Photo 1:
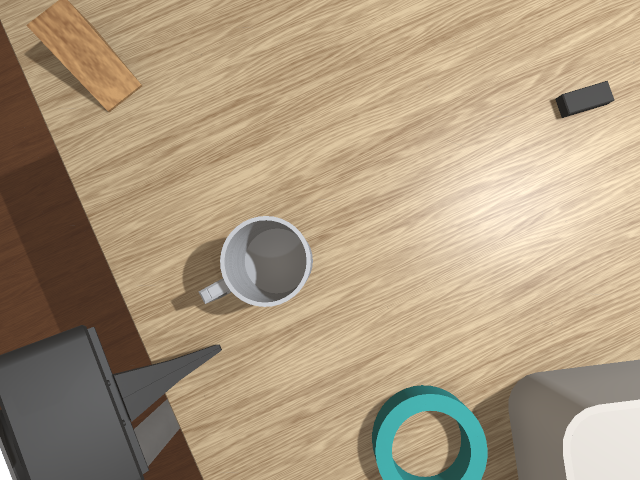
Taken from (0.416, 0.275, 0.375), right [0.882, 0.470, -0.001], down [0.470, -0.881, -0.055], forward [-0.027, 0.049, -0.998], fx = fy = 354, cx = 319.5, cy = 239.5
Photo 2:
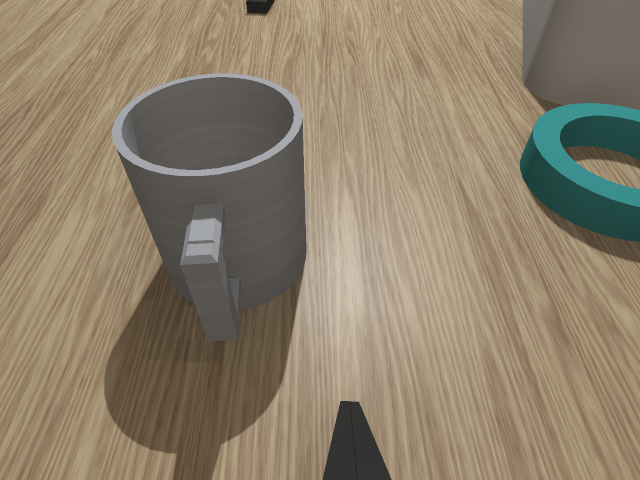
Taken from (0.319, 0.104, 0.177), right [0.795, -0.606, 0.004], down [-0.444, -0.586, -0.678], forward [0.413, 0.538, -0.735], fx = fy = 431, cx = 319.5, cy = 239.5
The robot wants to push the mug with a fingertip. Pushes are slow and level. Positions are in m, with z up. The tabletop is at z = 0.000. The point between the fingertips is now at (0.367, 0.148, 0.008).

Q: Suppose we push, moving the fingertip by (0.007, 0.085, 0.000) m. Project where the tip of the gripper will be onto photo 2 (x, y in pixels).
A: (250, 267)

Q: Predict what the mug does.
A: It slides along with almost no turn.
